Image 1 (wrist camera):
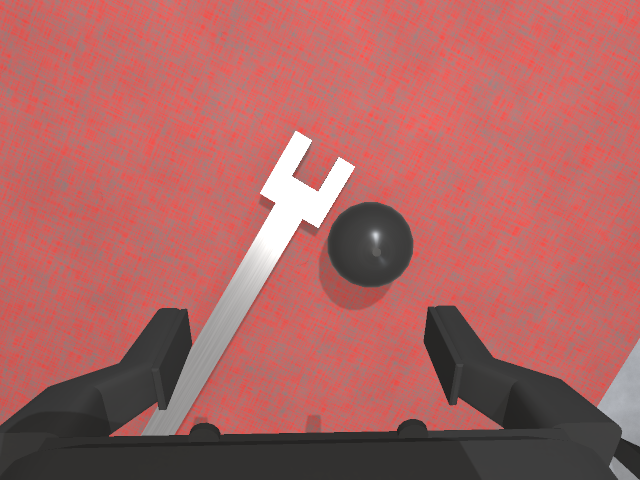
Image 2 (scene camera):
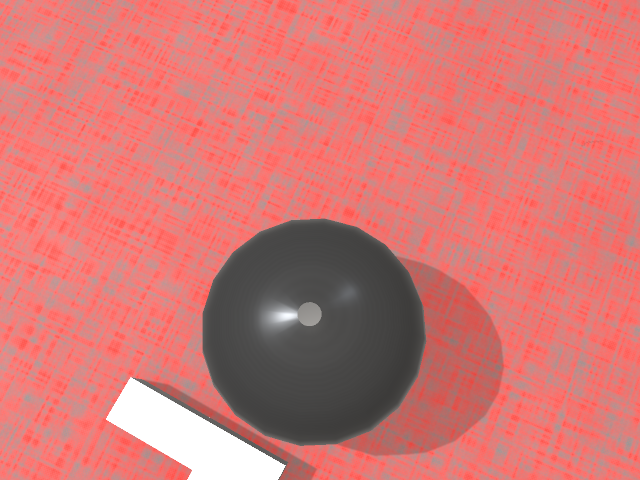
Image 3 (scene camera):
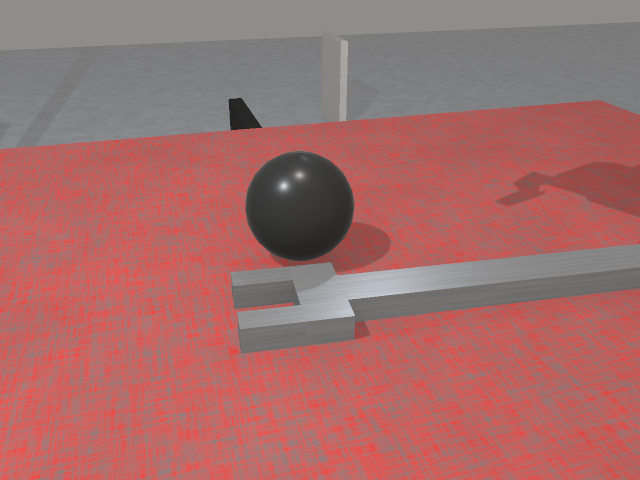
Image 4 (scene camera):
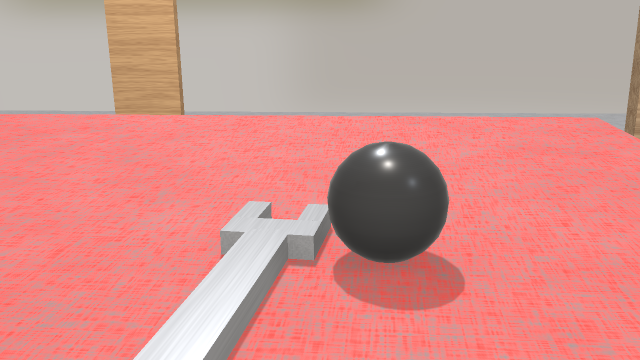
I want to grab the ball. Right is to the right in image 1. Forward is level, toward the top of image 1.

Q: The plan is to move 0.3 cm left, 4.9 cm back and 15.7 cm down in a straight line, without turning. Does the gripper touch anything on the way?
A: No
